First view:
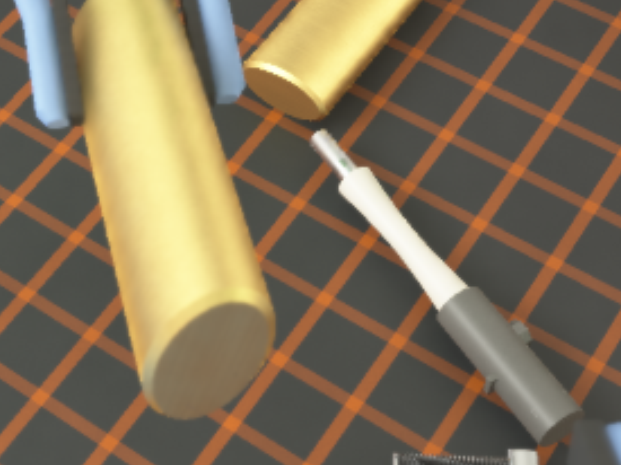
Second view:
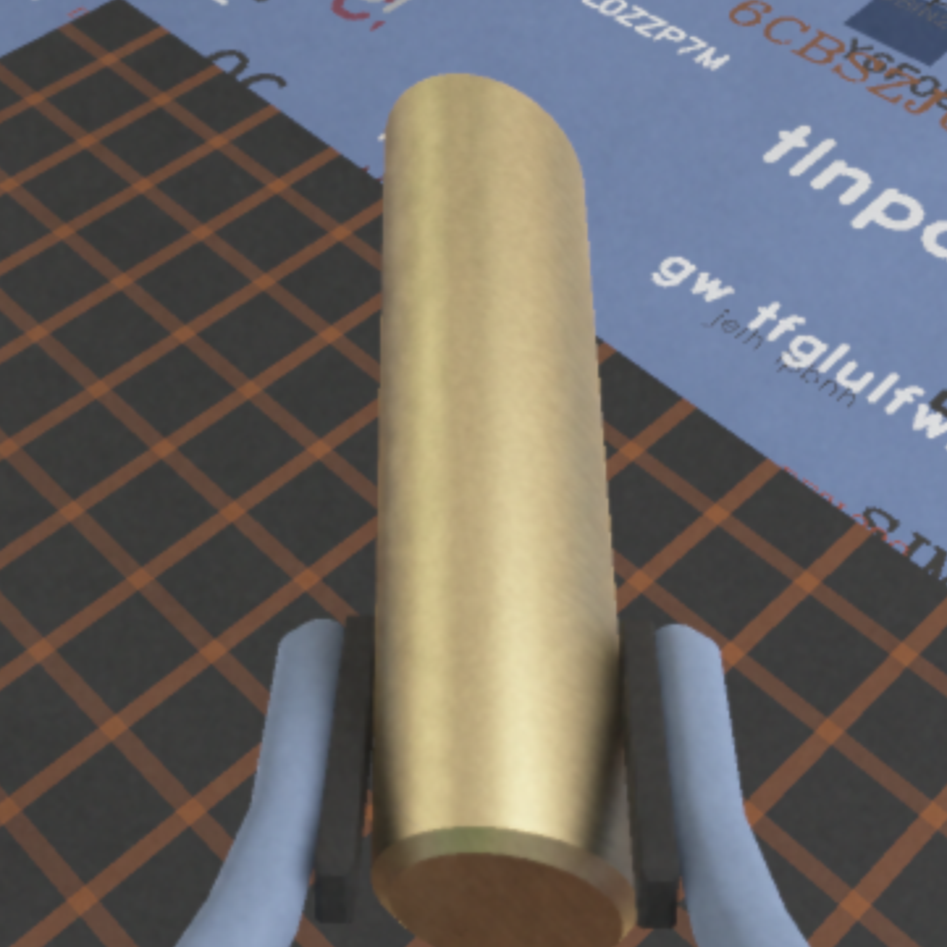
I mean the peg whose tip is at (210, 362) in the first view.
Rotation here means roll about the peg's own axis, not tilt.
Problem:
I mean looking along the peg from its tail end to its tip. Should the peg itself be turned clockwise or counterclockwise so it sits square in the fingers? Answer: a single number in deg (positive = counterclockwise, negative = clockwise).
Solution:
-20
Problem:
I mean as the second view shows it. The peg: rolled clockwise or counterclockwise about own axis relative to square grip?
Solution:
counterclockwise
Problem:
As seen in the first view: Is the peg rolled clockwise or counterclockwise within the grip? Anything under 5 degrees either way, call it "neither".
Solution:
clockwise
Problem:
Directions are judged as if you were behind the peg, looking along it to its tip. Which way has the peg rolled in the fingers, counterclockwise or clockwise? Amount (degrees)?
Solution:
20 degrees counterclockwise
